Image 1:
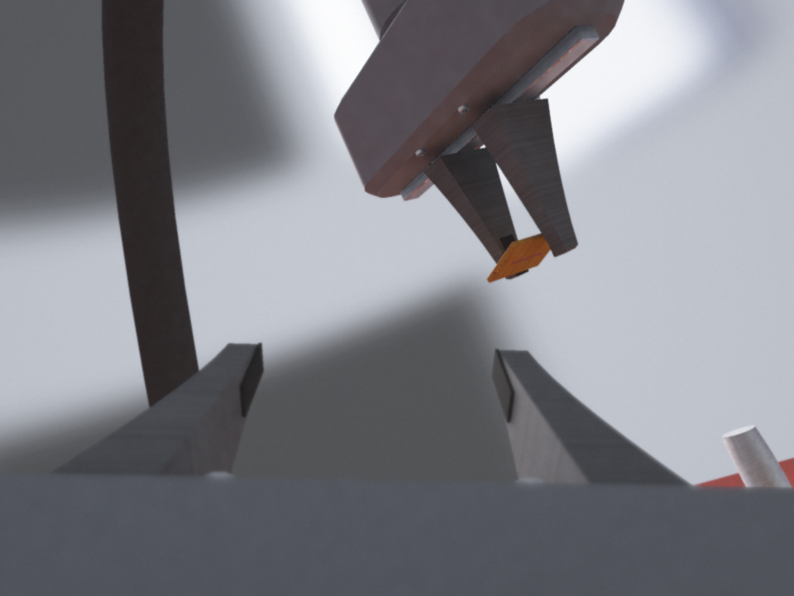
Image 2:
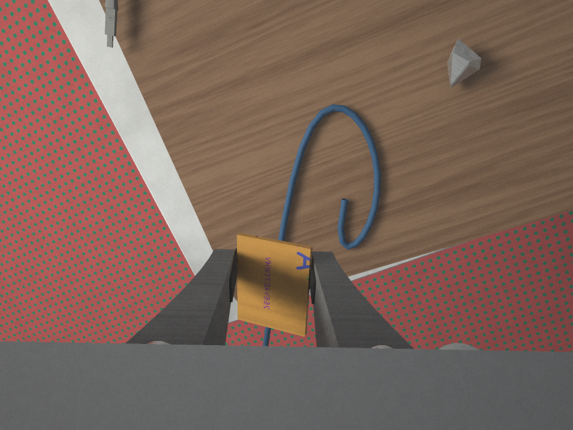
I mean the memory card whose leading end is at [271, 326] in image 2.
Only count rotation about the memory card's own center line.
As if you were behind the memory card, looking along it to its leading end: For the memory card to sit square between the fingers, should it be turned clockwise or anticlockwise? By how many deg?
20 degrees anticlockwise
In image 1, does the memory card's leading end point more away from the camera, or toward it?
Toward
